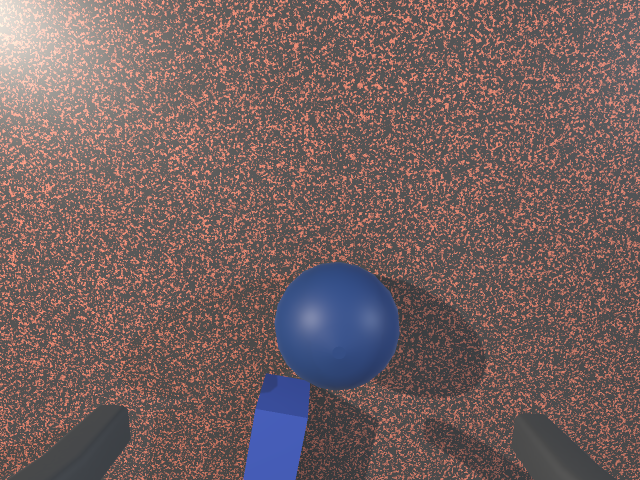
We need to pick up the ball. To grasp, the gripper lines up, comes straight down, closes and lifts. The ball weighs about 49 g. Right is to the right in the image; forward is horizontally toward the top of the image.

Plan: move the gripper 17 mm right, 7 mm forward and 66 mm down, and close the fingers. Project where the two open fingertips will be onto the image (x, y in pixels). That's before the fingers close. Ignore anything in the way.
(243, 311) and (478, 316)

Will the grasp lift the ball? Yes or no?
Yes

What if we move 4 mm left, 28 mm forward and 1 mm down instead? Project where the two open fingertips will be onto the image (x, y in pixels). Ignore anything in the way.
(106, 325) and (502, 333)
